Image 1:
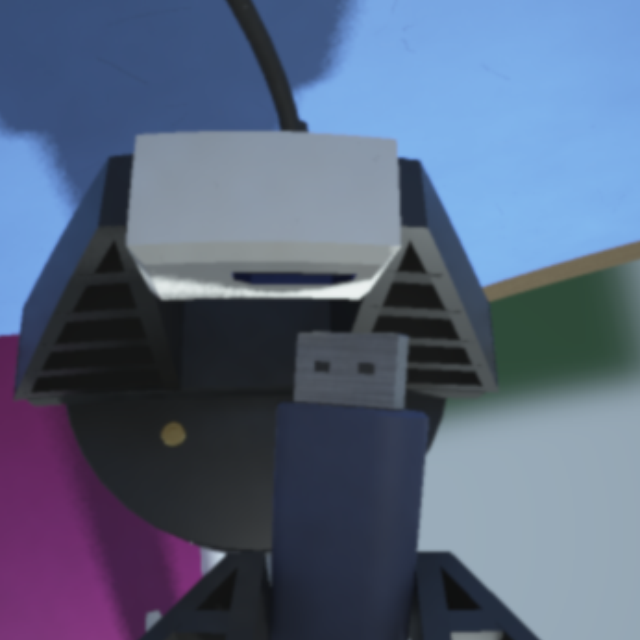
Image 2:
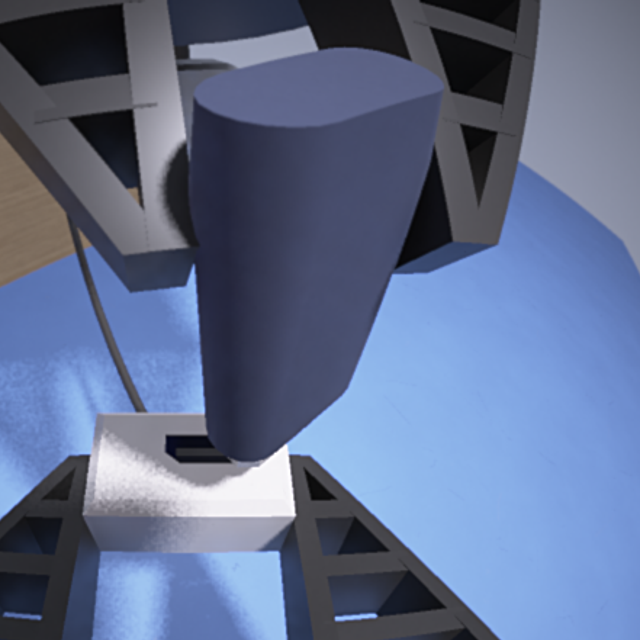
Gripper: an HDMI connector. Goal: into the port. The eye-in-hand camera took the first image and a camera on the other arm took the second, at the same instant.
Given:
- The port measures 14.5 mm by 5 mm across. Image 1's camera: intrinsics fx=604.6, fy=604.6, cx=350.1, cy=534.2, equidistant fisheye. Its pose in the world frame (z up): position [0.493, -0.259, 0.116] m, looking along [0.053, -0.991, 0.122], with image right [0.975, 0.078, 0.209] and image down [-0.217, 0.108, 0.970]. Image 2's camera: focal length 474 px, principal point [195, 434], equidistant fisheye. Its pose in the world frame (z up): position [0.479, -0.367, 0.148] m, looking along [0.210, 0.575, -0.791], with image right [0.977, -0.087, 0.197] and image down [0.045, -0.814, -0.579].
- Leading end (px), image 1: [355, 334]
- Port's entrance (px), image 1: [293, 278]
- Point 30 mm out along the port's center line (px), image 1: [295, 528]
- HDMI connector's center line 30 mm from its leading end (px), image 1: [340, 569]
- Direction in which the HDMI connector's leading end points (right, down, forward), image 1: [0.06, -0.97, -0.24]
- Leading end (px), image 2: [273, 434]
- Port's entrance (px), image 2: [214, 449]
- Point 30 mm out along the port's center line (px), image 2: [224, 280]
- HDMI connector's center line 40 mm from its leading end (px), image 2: [323, 162]
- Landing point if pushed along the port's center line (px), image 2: [267, 459]
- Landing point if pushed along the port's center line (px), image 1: [354, 284]
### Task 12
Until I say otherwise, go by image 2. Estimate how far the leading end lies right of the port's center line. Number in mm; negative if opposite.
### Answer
8
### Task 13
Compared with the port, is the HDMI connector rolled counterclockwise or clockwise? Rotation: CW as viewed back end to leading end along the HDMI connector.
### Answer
Counterclockwise
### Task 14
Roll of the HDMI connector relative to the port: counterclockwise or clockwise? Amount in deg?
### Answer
Counterclockwise, 39.4°
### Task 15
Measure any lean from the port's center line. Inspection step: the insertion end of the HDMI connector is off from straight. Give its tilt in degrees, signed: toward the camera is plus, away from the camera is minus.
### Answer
-8.4°
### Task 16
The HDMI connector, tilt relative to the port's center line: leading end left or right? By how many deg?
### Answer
Right, 1.5°
